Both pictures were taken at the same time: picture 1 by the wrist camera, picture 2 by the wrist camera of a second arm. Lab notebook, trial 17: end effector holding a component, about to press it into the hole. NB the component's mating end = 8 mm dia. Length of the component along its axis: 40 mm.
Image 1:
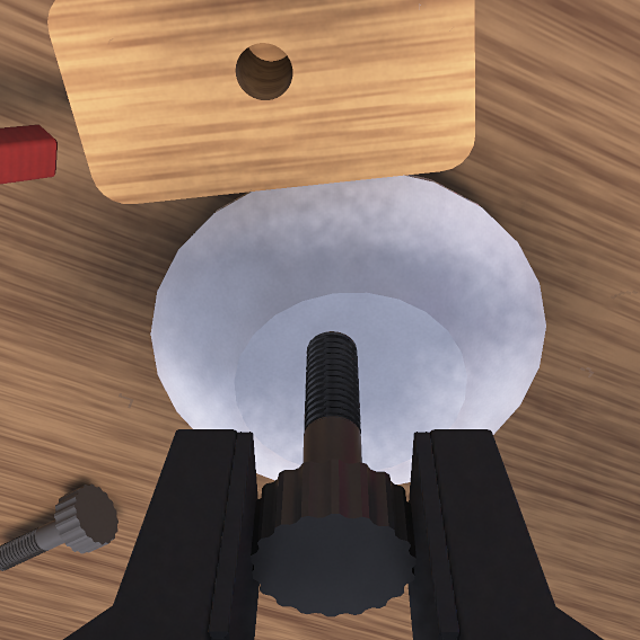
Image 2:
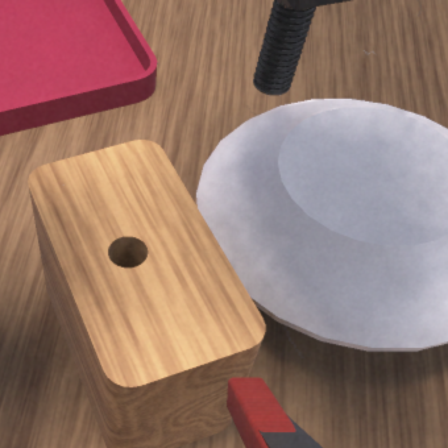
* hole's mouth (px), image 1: (264, 72)
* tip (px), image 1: (332, 350)
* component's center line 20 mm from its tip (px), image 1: (332, 443)
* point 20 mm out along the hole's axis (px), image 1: (256, 115)
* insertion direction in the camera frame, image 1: [-0.01, -0.57, 0.82]
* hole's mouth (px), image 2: (127, 251)
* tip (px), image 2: (271, 84)
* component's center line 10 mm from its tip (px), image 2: (284, 40)
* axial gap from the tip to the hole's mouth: 31.9 mm
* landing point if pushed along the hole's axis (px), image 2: (245, 192)
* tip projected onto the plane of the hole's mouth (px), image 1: (329, 249)
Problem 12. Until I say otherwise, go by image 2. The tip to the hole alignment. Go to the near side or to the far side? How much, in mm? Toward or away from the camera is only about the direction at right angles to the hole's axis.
near side, 23.0 mm
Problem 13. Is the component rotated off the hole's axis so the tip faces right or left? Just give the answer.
left
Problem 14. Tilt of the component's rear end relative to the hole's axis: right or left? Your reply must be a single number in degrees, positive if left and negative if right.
-3
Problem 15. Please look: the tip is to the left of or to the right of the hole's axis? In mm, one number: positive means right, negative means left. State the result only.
25.9
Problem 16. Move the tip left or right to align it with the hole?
left
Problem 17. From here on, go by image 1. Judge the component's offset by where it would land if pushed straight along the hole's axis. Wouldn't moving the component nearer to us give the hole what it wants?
Yes
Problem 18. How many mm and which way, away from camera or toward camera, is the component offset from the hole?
32.3 mm away from the camera.
